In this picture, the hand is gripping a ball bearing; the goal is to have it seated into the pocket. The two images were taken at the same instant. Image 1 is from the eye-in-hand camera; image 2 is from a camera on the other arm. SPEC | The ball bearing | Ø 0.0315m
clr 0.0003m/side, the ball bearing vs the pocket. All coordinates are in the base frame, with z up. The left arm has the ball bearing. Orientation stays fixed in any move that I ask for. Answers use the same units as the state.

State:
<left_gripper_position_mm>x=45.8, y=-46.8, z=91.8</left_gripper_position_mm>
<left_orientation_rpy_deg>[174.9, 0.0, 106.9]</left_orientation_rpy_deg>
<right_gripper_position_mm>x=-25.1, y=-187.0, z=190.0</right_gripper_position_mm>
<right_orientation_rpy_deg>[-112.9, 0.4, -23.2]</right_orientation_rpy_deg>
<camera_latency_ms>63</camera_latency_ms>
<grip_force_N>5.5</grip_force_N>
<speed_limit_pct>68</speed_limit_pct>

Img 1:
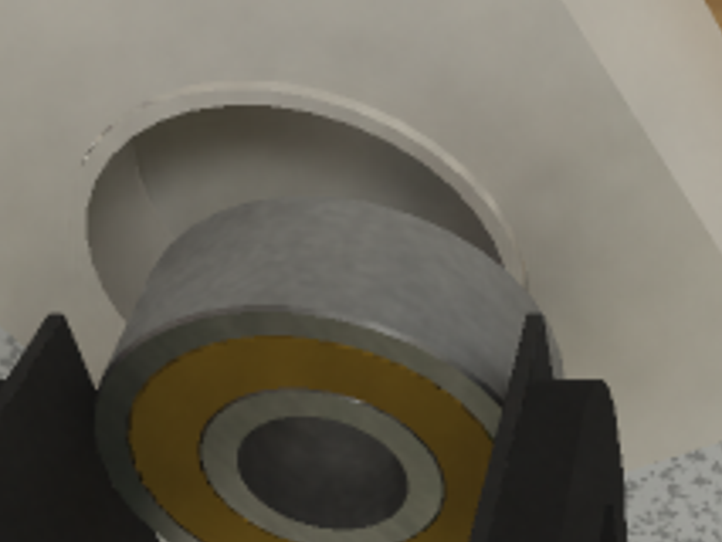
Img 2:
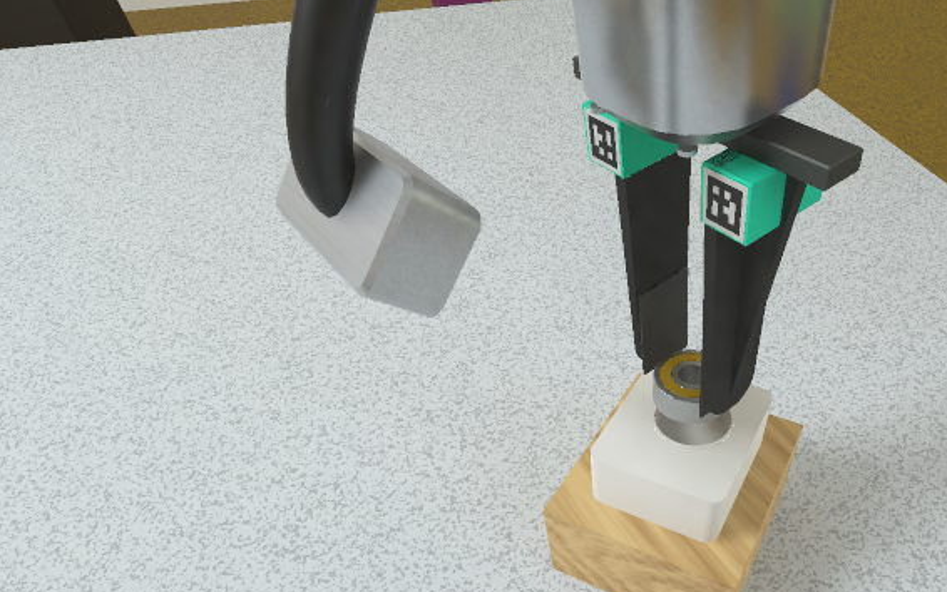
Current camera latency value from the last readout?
63 ms
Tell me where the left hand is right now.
x=45.8, y=-46.8, z=91.8
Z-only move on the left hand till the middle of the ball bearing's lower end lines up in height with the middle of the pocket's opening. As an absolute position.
x=45.8, y=-46.8, z=85.3
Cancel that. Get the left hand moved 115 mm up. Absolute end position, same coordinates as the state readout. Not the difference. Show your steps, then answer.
Now at x=45.8, y=-46.8, z=91.8
Move by x=0.0, y=0.0, z=115.0
x: 45.8 + 0.0 = 45.8
y: -46.8 + 0.0 = -46.8
z: 91.8 + 115.0 = 206.8
=> x=45.8, y=-46.8, z=206.8
